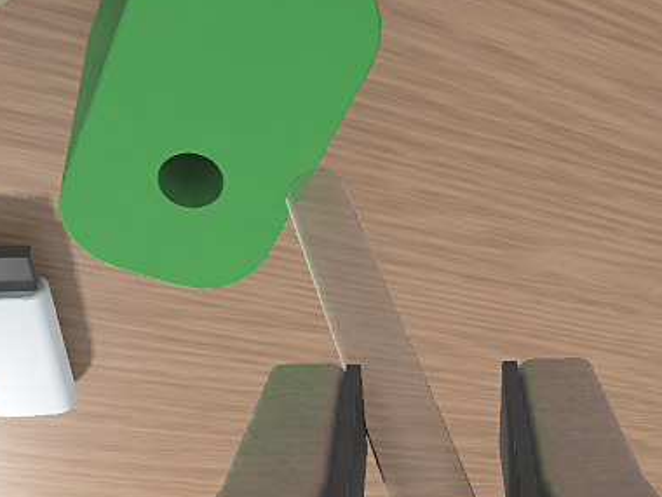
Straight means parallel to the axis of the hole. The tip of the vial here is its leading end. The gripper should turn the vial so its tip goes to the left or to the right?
So the tip goes to the right.
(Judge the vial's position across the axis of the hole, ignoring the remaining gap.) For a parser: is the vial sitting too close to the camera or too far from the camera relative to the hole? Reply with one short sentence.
It is too close to the camera.
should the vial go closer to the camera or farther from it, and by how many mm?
farther from the camera, 9 mm
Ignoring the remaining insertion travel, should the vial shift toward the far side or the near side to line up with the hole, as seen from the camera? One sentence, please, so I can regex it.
It should shift toward the far side.
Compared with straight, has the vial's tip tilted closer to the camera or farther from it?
Closer to the camera.
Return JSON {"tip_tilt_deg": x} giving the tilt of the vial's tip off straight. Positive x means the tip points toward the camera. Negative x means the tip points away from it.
{"tip_tilt_deg": 5}
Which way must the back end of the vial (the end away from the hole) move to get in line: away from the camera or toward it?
Toward it
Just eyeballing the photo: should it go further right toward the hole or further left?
It should go further left.
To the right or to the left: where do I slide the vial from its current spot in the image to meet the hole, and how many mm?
To the left, 17 mm
